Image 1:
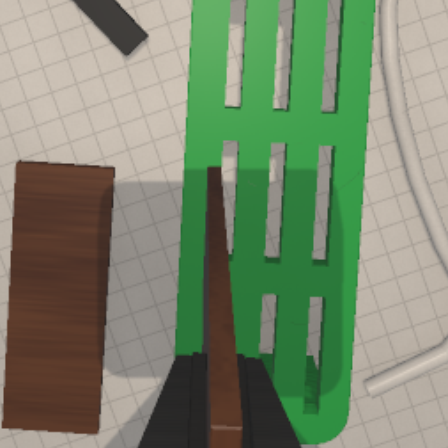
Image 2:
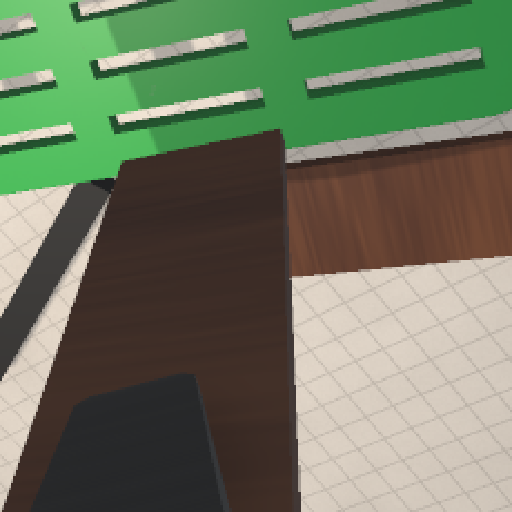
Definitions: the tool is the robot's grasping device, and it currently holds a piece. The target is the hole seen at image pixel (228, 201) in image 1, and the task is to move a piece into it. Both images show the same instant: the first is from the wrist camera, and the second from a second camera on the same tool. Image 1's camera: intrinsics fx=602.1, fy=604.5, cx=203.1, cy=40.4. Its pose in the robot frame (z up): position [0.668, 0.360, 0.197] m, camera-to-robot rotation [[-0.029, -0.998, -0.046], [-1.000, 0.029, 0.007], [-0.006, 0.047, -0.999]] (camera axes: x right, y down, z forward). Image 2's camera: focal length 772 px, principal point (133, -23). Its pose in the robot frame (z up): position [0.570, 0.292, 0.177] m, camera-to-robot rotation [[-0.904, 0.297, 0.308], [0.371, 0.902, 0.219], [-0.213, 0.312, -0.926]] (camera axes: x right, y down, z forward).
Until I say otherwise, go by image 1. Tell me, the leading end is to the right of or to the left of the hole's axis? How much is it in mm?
4.7 mm left

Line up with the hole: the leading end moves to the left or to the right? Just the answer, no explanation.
right

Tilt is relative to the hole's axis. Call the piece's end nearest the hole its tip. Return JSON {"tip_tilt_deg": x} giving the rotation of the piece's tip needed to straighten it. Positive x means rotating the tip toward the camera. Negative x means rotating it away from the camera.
{"tip_tilt_deg": -3}

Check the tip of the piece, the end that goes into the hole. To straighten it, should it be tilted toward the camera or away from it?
Away from it

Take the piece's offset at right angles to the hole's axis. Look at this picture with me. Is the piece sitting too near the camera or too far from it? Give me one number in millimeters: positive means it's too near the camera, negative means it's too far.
-3.3 mm

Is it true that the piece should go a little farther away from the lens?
No
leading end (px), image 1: (211, 227)
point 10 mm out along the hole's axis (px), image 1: (229, 213)
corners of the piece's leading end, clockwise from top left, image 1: (207, 165), (221, 166), (215, 287), (202, 286)
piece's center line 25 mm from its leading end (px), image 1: (213, 275)
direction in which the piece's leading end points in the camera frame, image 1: [0.00, -0.10, 0.99]
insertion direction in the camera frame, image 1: [0.01, -0.05, 1.00]
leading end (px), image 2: (201, 152)
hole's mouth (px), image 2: (184, 111)
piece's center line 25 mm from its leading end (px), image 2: (189, 229)
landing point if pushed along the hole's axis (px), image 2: (208, 127)
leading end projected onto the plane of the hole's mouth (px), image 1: (211, 214)

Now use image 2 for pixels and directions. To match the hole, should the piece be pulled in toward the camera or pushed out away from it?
Pulled in

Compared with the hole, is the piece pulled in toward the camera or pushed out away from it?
Pushed out
